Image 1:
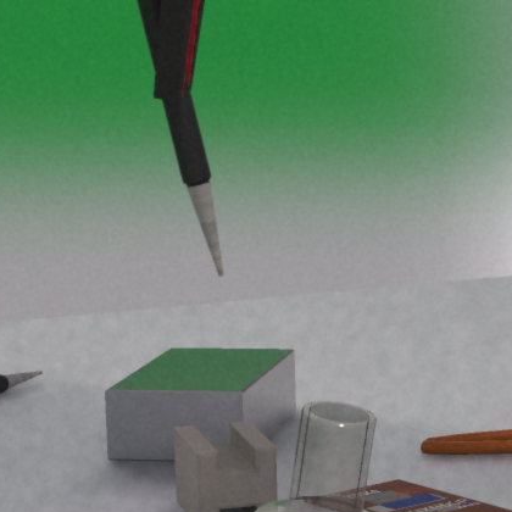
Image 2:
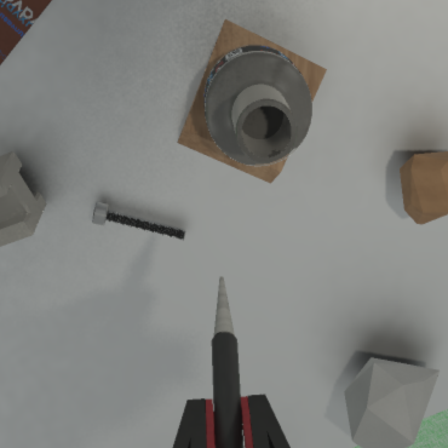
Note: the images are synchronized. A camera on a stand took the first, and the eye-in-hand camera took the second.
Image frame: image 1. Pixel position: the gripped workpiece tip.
[221, 275]
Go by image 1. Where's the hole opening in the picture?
[339, 412]
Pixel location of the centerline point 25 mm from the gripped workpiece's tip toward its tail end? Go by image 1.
[193, 165]
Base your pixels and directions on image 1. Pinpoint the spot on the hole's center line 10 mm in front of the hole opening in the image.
[345, 369]
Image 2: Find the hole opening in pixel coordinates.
[266, 132]
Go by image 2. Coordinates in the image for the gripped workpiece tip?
[221, 277]
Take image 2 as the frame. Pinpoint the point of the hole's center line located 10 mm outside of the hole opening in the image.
[269, 141]
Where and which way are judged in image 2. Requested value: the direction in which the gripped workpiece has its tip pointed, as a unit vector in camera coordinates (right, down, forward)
[-0.08, -0.81, 0.58]
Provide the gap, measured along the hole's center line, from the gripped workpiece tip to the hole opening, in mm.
22.4
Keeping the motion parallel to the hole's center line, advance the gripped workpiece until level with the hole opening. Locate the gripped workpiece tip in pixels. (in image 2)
[219, 247]
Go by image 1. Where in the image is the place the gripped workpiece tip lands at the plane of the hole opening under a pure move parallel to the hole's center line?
[208, 372]
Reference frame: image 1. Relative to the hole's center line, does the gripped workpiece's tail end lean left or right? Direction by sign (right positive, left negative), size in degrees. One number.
-21
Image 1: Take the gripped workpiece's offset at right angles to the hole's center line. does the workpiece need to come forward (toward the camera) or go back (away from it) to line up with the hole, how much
forward, 17.0 mm
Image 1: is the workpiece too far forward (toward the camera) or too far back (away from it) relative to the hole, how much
too far back, 17.0 mm
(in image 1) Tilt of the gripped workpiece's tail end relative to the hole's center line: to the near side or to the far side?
far side
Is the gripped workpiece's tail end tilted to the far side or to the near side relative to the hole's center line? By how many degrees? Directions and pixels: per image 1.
3° to the far side
